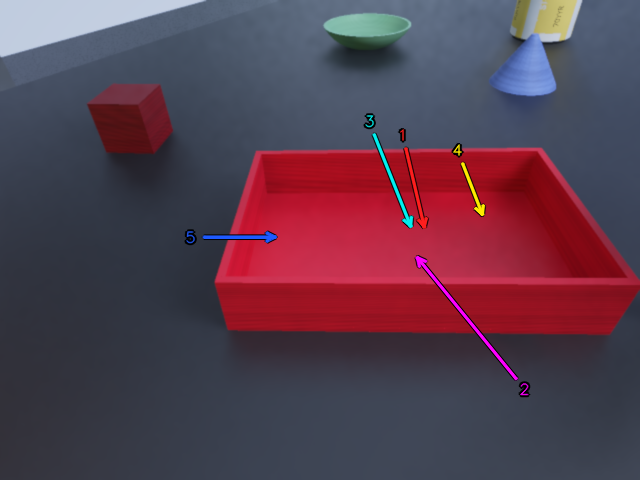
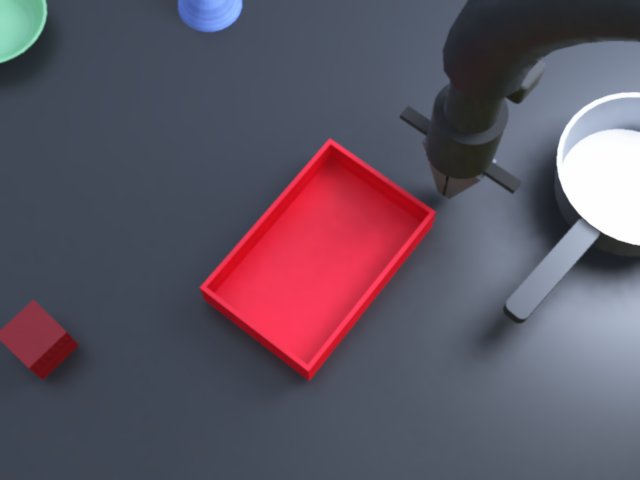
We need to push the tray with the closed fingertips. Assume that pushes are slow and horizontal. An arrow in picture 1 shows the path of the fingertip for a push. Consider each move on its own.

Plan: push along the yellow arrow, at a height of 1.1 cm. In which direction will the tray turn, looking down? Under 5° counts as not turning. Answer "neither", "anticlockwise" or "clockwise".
clockwise

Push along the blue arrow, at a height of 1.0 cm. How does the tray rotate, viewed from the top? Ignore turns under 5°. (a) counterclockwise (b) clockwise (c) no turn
c

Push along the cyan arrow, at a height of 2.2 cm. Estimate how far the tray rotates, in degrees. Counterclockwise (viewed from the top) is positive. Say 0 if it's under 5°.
0

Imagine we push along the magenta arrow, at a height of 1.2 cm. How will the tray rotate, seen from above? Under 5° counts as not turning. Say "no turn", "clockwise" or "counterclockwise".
no turn
